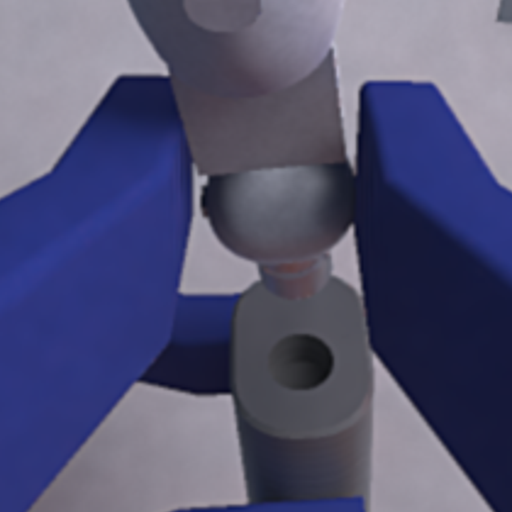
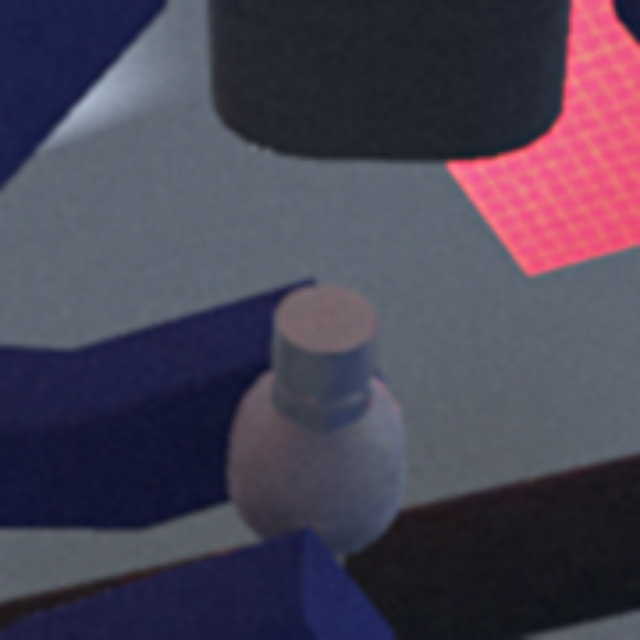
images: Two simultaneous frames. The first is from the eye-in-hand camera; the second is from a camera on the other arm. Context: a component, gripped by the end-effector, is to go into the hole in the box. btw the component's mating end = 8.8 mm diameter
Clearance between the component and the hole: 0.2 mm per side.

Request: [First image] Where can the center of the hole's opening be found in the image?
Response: x=300, y=361

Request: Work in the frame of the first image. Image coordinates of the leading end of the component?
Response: x=296, y=269

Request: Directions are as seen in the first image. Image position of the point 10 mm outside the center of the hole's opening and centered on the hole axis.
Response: x=298, y=320

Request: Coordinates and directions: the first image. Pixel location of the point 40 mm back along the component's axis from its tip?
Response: x=247, y=28

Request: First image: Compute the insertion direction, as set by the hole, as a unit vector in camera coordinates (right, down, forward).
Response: [0.06, 0.67, 0.74]

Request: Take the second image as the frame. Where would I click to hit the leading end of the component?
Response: x=326, y=317

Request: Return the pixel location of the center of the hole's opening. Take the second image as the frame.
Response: x=357, y=86

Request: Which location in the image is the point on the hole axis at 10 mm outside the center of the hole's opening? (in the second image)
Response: x=356, y=187

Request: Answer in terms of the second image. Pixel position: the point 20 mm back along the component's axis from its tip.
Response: x=315, y=499

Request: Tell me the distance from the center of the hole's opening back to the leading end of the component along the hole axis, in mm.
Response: 24.1 mm

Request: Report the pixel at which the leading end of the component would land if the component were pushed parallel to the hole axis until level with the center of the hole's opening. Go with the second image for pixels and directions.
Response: x=325, y=84

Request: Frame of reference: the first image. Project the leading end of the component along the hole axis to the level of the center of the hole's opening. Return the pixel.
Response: x=302, y=376

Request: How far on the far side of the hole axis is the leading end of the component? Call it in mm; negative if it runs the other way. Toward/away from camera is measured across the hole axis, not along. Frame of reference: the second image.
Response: +0.2

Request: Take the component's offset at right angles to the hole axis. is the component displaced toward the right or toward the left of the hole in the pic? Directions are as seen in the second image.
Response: toward the left

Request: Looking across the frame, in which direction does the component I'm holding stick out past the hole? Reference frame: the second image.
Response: To the left.

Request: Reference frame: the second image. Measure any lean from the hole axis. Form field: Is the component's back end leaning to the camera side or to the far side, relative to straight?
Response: The back end leans 4° to the camera side.

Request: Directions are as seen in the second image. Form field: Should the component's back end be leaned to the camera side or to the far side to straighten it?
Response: The back end should be leaned 4° to the far side.
